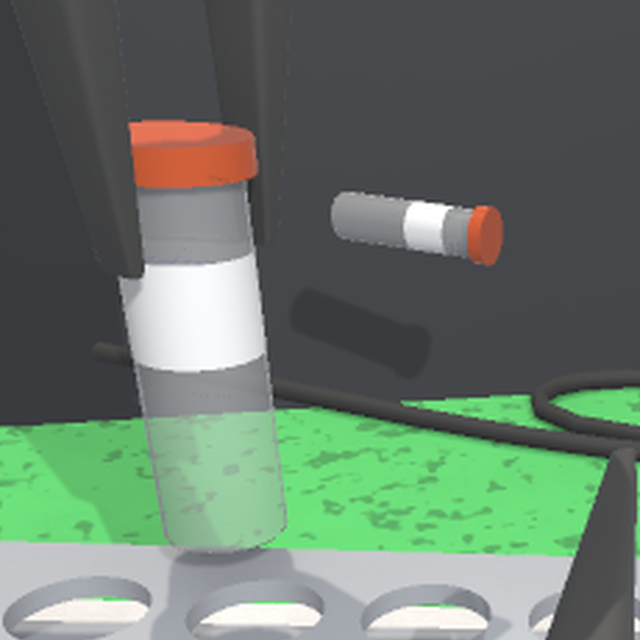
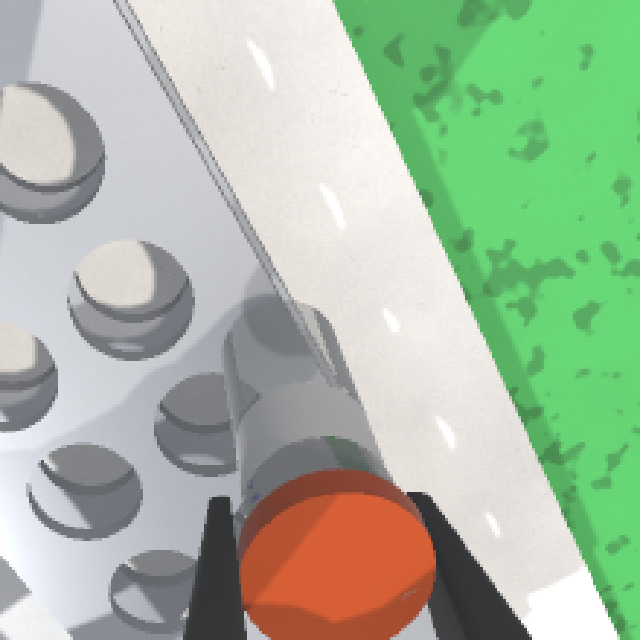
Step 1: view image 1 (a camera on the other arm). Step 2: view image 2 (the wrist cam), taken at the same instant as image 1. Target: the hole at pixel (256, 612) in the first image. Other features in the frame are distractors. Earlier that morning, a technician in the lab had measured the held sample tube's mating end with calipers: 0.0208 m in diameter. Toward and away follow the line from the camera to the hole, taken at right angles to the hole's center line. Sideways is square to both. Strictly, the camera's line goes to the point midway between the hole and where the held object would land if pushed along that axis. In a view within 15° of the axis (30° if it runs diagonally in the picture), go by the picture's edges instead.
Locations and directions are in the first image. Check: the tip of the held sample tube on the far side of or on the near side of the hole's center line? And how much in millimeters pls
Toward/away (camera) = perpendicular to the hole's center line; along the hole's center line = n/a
far side, 20.9 mm
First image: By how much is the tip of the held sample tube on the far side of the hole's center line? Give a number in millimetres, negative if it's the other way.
+20.9
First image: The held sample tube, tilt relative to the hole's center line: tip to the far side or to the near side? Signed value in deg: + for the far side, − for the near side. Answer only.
-1
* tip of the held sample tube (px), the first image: [227, 531]
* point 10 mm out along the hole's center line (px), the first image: [250, 562]
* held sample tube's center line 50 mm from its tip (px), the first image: [187, 262]
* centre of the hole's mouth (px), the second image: [212, 426]
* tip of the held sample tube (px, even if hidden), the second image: [279, 353]
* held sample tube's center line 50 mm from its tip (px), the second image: [316, 495]
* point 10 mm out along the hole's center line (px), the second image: [215, 452]
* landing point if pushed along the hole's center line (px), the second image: [276, 340]
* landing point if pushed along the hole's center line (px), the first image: [231, 558]
